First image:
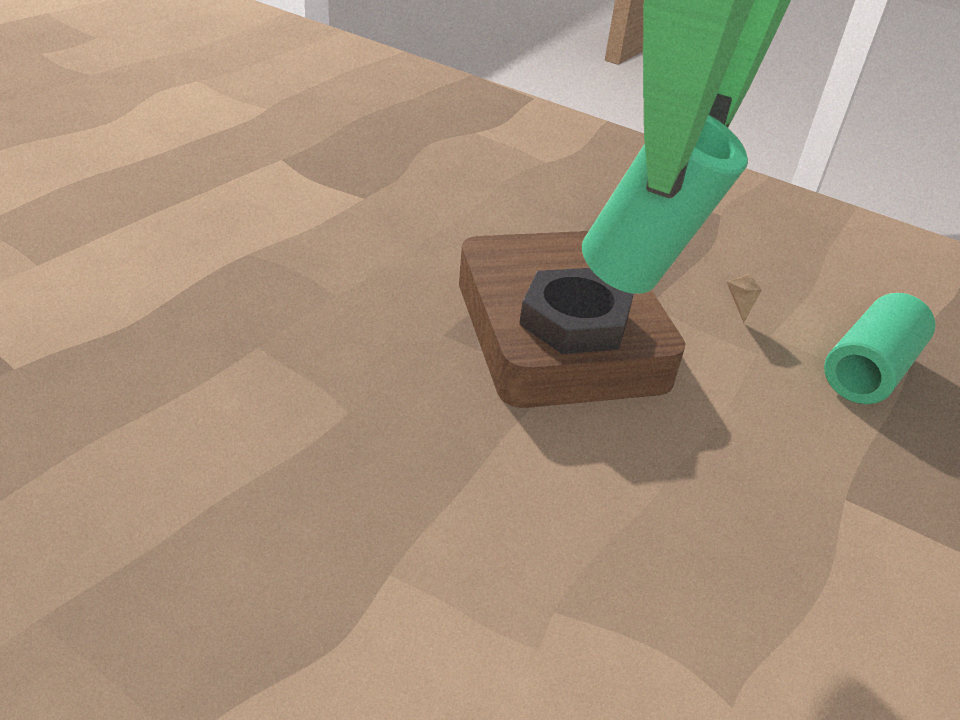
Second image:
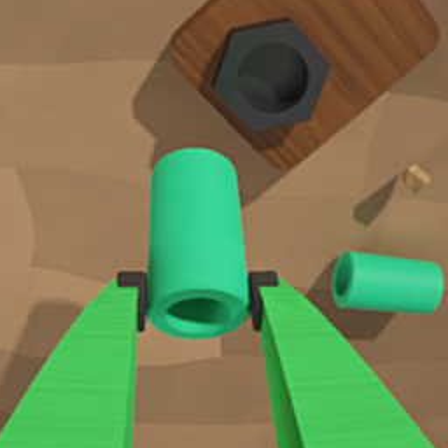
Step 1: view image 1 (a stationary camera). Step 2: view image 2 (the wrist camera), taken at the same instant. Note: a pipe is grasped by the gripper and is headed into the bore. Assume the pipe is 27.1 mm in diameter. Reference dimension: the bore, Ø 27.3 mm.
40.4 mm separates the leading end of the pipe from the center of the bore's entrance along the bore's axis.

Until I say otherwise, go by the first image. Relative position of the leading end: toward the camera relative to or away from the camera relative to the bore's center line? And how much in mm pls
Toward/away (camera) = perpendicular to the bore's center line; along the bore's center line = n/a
toward, 36.0 mm
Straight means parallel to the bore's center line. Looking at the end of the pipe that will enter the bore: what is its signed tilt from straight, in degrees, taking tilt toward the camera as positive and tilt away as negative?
-7°
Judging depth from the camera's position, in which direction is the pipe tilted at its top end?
Toward the camera's position
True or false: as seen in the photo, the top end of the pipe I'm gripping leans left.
False
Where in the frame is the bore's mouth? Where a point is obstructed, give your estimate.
(579, 296)
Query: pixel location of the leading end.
(620, 261)
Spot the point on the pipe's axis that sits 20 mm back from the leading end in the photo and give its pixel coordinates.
(652, 215)
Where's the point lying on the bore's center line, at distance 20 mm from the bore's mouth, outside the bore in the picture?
(587, 252)
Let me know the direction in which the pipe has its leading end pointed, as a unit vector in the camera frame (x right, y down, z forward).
[-0.36, 0.60, 0.71]
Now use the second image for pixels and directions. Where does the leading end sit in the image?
(193, 180)
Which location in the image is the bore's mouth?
(273, 78)
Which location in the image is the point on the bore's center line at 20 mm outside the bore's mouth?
(283, 94)
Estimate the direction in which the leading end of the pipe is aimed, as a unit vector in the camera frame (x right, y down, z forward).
[-0.01, -0.72, 0.69]
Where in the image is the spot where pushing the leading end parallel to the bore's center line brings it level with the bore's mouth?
(189, 134)
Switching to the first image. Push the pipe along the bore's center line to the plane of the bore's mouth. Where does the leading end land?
(598, 359)
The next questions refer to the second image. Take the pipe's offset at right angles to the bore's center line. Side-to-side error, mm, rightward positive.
-36.0 mm
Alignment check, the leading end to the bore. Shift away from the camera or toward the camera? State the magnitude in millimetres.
toward, 11.4 mm
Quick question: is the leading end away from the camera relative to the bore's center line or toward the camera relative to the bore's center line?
away
